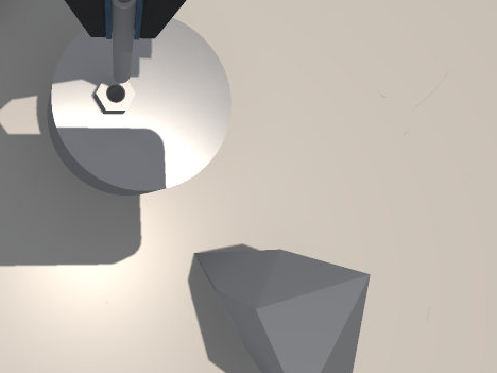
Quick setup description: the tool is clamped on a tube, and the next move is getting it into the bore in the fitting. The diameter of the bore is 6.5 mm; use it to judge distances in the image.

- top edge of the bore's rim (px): (115, 84)
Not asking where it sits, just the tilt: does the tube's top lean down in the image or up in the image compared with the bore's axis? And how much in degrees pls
up, 1 degree
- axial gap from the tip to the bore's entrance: 11.1 mm
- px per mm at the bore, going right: 2.7
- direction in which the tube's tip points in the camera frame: [0.02, 0.16, 0.99]
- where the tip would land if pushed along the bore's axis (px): (116, 82)
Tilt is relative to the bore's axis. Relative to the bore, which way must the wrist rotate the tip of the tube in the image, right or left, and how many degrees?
Left, 9 degrees
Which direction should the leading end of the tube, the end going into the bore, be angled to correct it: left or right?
left
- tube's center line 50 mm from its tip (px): (123, 24)
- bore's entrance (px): (115, 93)
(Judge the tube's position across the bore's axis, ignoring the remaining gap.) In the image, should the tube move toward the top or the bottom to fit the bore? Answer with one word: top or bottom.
bottom
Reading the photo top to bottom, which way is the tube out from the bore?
Toward the top
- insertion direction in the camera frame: [-0.14, 0.13, 0.98]
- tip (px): (121, 74)
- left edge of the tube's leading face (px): (113, 75)
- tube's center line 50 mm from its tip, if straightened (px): (152, 28)
